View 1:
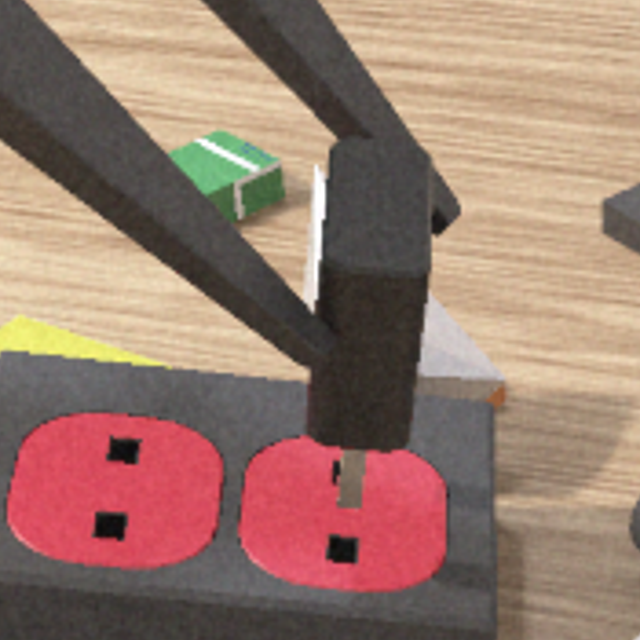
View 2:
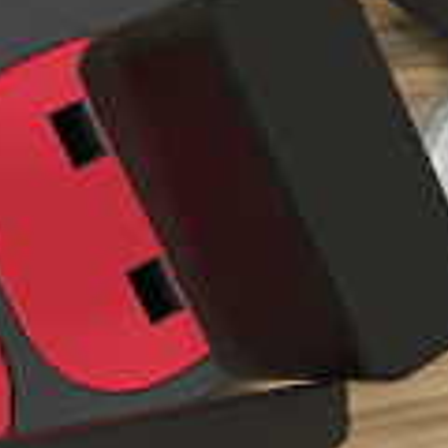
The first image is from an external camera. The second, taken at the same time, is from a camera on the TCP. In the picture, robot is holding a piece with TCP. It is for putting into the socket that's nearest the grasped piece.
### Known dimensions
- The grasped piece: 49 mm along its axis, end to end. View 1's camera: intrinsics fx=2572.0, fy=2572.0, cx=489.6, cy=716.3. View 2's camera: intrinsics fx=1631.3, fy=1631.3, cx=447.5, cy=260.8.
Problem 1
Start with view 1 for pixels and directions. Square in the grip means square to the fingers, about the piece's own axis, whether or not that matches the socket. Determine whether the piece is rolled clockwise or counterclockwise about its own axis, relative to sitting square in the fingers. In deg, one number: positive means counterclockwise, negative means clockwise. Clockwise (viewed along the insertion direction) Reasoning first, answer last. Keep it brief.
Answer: Across its tip, its midline runs from [339, 460] to [363, 462]
Square in the fingers, that would run from [340, 457] to [362, 465]
So it's rolled about 23° counterclockwise
=> 23

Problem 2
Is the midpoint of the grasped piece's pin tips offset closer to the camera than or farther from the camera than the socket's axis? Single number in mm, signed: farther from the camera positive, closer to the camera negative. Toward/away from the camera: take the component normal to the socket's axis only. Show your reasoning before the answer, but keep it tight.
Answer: View 1: tip at [351, 461], socket at [345, 510]
View 2: tip at [153, 206], socket at [118, 212]
Let g be the gap along the axis, d the offset away from view 1's camera, and s the offset to the right in view 1
s ≈ 0.1 mm
In view 1 it looks 8.4 mm out along the axis: 0.81 g + 0.59 d = 8.4
In view 2 it looks 0.1 mm across the axis (down is positive): -0.98 d - 0.22 s = 0.1
Solving: g = 10.5 mm, d = -0.1 mm
=> -0.1

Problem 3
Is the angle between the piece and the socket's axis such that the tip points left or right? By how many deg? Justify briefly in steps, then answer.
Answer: Tip at [351, 461]
30 mm back along its center line: [367, 307]
If it were straight, that would be at [369, 308]
The difference has a component of 1.9 px left
At about 6.23 px/mm, that's 1.9 / 6.23 = 0.3 mm
Its tail end leans asin(0.3 / 30) = 1° that way, so its tip points right
=> Right, 1°

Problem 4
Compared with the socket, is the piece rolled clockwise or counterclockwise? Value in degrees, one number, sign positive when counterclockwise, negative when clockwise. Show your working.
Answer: Across its tip, its midline runs from [339, 460] to [363, 462]
Matched to the socket, that would run from [339, 460] to [363, 462]
So it's rolled about 0°
=> 0
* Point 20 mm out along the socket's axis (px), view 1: [356, 413]
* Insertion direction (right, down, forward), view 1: [-0.13, 0.76, 0.64]
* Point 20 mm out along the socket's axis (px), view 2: [185, 199]
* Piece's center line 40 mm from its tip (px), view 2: [310, 173]
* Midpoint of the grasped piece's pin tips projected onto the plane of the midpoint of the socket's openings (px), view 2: [119, 213]
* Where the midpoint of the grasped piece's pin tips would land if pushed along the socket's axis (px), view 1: [345, 511]
